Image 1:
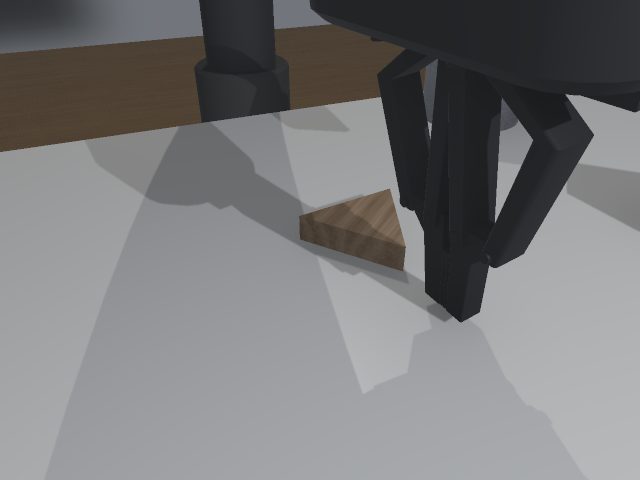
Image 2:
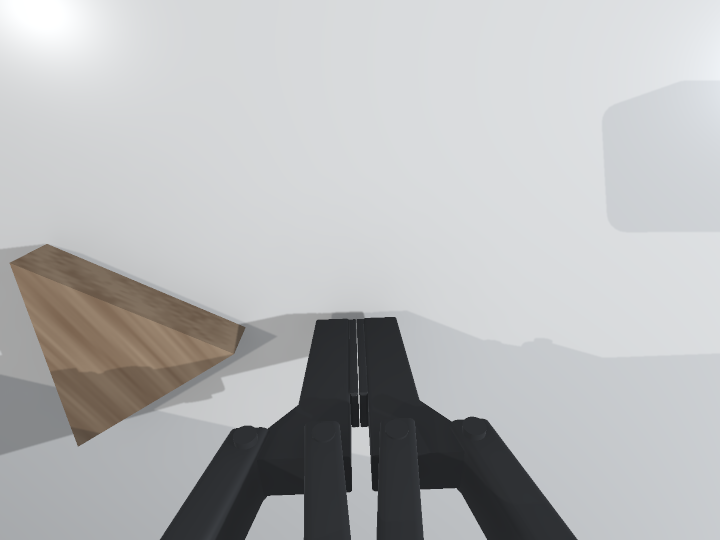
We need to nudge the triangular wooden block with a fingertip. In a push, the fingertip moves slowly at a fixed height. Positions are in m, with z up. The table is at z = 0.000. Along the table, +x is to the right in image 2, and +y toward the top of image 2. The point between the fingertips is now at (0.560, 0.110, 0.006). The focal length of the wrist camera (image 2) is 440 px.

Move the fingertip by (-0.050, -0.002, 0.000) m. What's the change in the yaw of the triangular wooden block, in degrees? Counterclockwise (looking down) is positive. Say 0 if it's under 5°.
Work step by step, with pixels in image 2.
The push goes from (356, 333) to (182, 341).
In image 2, it goes mostly left.
The center of mass is at (122, 345).
The push's line passes through the center of mass.
Pushing left, through the center of mass, slides it with almost no turn.
Answer: 0
